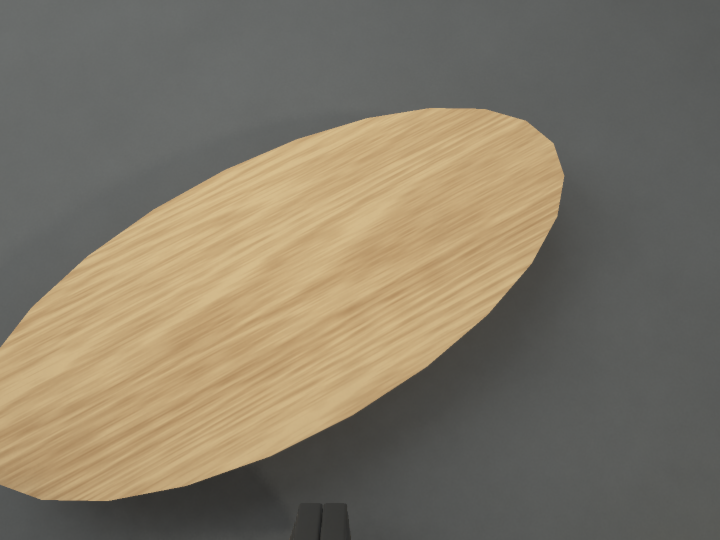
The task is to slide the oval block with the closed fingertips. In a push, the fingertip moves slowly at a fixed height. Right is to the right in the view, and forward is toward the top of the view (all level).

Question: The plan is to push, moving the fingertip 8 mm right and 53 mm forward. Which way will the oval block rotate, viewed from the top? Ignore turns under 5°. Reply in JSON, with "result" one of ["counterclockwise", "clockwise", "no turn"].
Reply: {"result": "counterclockwise"}

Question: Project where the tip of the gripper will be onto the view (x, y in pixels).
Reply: (350, 345)

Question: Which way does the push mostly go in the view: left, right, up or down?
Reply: up

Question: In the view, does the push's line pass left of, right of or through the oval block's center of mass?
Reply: Right of it
